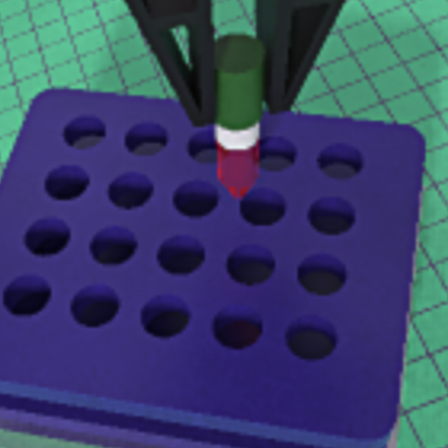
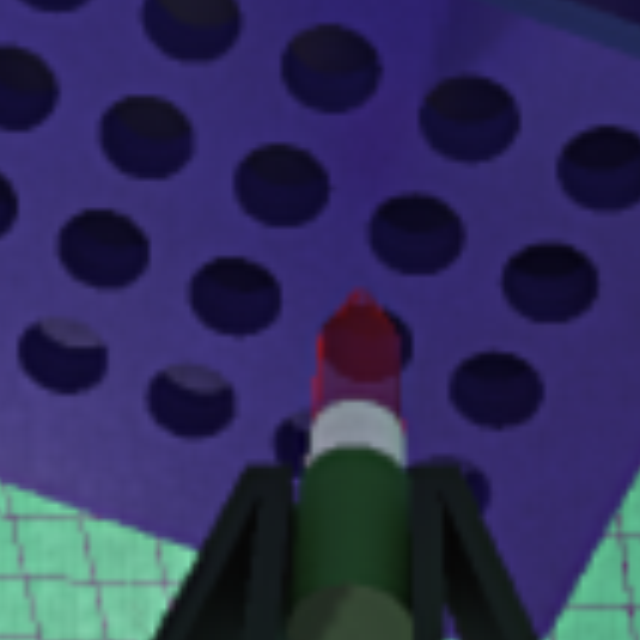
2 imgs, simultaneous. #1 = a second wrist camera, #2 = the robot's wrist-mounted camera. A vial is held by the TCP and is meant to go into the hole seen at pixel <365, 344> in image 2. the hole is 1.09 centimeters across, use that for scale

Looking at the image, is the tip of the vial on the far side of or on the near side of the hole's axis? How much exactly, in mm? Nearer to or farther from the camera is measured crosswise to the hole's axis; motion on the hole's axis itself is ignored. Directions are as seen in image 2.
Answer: 13.1 mm to the near side
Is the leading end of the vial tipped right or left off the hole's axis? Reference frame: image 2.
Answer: left
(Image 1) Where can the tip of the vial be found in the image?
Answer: x=238, y=194
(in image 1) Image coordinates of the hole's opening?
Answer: x=250, y=264
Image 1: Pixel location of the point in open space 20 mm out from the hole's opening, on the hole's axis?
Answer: x=247, y=212
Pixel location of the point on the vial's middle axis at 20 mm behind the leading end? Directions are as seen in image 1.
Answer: x=237, y=133
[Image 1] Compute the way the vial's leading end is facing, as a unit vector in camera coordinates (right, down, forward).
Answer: [0.04, 0.48, 0.87]
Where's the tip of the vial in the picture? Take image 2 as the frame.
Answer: x=361, y=296
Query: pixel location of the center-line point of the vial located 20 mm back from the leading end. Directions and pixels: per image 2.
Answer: x=356, y=438
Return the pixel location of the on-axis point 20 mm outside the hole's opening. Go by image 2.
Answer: x=356, y=480
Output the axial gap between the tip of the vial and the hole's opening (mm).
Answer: 8.5
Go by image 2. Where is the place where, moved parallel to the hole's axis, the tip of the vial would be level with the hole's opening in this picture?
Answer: x=364, y=246
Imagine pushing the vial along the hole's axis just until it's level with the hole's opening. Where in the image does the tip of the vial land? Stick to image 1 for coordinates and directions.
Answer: x=239, y=216
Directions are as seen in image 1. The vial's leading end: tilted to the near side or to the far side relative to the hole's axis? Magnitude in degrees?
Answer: 1° to the near side
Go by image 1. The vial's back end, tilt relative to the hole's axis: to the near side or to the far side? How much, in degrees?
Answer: 1° to the far side
